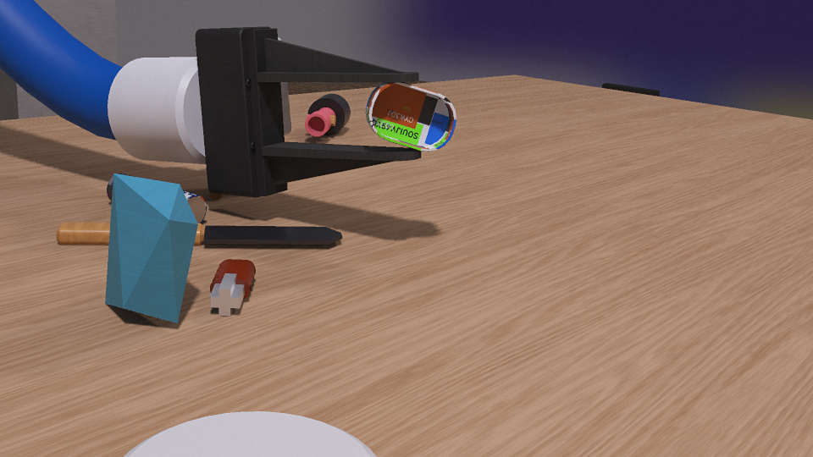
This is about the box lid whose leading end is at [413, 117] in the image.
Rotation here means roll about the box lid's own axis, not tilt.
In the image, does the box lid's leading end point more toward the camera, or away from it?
toward
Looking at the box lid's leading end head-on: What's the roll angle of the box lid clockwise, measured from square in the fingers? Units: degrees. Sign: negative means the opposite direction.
+20
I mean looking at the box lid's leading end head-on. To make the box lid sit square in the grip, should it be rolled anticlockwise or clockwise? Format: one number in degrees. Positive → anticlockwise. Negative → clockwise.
+20
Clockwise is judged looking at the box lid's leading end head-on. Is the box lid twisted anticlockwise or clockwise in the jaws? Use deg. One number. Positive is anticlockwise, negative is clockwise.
-20
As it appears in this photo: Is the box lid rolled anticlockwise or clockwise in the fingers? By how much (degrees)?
20° clockwise
